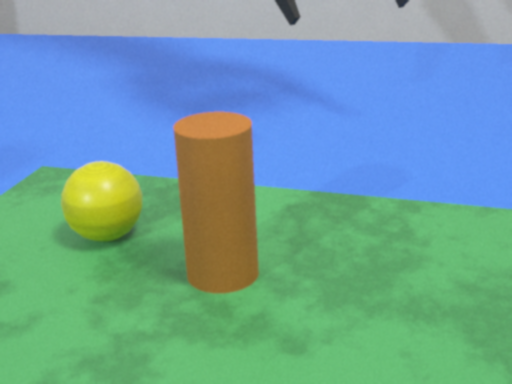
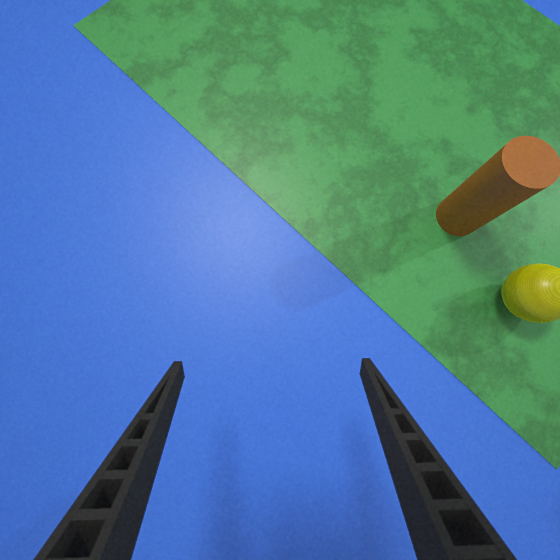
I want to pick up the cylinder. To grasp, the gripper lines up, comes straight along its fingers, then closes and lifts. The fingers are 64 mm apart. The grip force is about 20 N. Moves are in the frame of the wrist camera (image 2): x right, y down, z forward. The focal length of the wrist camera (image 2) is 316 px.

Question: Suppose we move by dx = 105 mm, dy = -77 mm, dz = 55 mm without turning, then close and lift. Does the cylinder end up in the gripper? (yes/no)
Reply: yes
